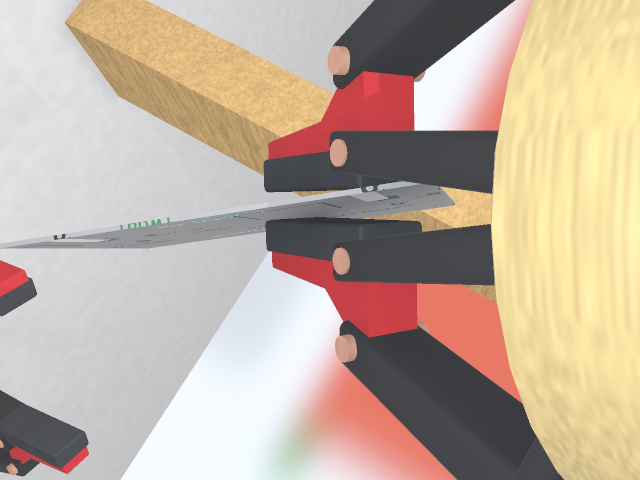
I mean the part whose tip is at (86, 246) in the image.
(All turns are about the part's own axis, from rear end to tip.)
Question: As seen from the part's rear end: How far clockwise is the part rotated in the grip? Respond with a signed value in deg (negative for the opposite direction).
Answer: 5.6
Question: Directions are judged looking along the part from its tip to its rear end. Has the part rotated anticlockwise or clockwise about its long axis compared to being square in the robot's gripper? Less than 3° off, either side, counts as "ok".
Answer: Anticlockwise
